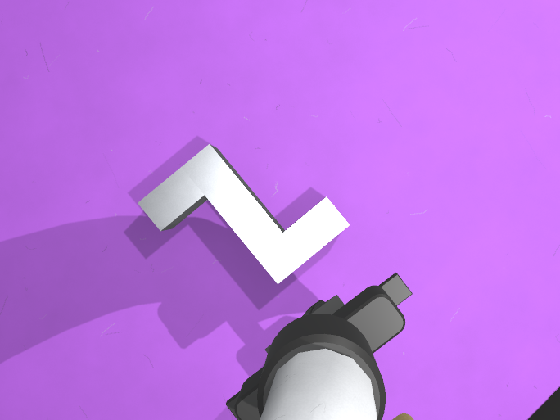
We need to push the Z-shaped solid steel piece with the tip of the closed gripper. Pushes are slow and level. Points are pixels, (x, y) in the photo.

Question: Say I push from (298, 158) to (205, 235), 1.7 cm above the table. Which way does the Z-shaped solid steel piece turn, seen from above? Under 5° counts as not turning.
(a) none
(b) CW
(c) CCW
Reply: c
